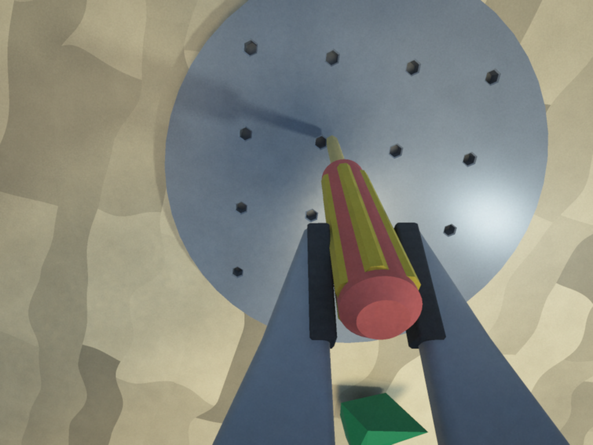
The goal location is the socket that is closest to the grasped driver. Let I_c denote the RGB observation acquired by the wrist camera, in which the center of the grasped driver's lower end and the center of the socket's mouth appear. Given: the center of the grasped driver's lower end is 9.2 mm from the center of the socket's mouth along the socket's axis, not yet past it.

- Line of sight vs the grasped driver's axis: 15 degrees
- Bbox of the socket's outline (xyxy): [315, 136, 326, 148]
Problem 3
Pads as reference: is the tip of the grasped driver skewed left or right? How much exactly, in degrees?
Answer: 1 degree right
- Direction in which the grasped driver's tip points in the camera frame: [0.02, -0.48, 0.88]
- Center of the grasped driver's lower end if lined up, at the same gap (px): (322, 144)
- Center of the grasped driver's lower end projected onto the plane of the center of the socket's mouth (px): (330, 139)
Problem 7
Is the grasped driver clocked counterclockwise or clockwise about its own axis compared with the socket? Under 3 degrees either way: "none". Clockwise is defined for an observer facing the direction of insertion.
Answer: Counterclockwise
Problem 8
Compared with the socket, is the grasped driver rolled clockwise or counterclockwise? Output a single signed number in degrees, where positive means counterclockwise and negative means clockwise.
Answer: +7
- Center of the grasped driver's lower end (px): (331, 140)
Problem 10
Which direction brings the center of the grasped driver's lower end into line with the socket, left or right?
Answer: Left
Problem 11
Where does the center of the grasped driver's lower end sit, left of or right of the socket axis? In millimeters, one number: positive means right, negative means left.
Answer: +5
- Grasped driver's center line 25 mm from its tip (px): (335, 155)
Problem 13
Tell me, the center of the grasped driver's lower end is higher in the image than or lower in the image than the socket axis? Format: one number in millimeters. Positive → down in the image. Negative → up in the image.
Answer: -2
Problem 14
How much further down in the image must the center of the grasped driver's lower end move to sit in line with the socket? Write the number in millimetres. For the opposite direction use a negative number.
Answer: +2
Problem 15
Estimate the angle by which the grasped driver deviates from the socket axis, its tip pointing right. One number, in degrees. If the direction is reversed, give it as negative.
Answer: +1
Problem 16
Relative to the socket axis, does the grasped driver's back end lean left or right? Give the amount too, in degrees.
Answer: 1 degree left
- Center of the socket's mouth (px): (321, 142)
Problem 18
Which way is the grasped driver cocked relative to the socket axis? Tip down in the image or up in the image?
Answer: Up
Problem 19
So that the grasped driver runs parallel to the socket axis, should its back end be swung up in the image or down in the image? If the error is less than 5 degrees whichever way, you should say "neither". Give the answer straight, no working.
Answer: Up
